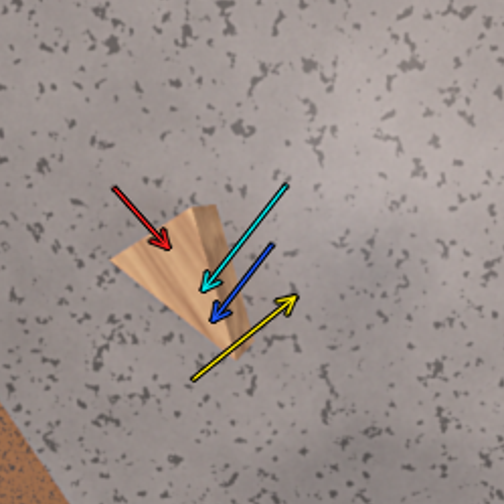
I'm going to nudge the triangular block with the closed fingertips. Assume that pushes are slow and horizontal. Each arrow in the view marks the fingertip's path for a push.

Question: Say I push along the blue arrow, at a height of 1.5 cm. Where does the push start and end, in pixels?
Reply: From (271, 245) to (213, 320)

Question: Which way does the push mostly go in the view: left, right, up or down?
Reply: down

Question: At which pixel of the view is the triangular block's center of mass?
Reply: (193, 271)

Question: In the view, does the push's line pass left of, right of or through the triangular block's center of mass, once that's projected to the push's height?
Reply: Right of it

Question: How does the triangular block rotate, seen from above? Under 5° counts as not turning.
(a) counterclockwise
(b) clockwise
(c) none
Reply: b
